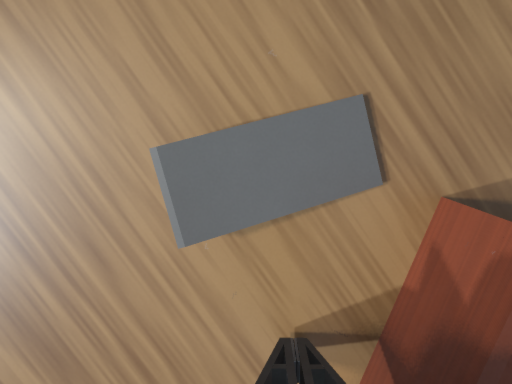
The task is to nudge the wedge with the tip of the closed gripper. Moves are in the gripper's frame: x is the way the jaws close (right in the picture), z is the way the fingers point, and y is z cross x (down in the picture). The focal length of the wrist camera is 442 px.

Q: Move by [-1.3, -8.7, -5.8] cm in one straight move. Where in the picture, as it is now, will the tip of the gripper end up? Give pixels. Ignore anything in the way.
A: [244, 22]

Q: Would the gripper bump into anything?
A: No.

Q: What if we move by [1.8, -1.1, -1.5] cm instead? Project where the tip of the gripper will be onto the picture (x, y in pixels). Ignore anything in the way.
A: [359, 336]
